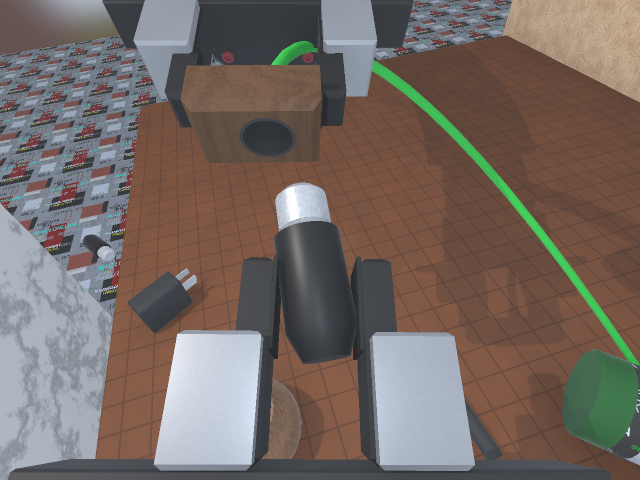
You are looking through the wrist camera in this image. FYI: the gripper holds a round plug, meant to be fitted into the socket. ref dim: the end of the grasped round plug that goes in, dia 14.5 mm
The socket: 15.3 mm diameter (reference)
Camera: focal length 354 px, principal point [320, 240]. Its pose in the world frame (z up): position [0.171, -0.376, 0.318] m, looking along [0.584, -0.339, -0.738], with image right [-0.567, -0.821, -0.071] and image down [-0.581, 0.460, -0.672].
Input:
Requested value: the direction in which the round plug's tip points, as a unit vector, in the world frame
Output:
[0.85, -0.42, 0.33]
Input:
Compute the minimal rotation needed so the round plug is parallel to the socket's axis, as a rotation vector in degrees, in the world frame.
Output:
[3, 1, -7]
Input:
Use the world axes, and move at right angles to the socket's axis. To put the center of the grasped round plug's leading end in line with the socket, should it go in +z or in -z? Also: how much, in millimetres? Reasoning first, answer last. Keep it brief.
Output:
Move right ≈ -9.5 mm, along [-0.51, -0.85, -0.15]
Move away from the camera ≈ 0.4 mm, along [0.33, -0.02, -0.95]
z: -9.5 × -0.15 + 0.4 × -0.95 = 1.0 mm
Answer: +z, 1.0 mm
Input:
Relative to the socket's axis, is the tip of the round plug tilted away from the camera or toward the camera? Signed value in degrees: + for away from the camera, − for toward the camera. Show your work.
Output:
Tip at [299, 192]
30 mm back along its center line: [316, 293]
If it were straight, that would be at [301, 293]
The difference has a component of 0.9 px away from the camera
At about 1.22 px/mm, that's 0.9 / 1.22 = 0.7 mm
Its rear end leans asin(0.7 / 30) = 1° that way, so its tip points toward the camera
Answer: -1
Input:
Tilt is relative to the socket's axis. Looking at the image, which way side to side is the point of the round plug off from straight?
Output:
Left
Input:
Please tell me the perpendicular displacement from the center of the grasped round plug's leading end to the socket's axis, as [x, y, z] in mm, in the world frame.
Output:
[5.0, 8.1, 1.1]
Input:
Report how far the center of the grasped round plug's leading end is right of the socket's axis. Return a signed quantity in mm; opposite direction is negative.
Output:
9.5
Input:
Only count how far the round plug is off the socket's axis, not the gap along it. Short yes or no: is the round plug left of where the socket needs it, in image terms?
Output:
No
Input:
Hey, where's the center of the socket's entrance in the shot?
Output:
[267, 138]
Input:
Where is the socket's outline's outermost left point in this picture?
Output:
[242, 137]
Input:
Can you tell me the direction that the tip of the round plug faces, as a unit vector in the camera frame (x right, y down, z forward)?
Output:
[-0.16, -0.90, 0.39]
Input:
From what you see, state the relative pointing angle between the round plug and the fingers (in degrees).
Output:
10 degrees
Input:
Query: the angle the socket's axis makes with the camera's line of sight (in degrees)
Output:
48 degrees
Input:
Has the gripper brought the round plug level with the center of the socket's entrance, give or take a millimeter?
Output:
no
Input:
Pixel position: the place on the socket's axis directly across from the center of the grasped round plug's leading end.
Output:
[266, 192]
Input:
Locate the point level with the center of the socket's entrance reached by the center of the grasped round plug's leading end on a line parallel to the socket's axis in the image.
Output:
[298, 139]
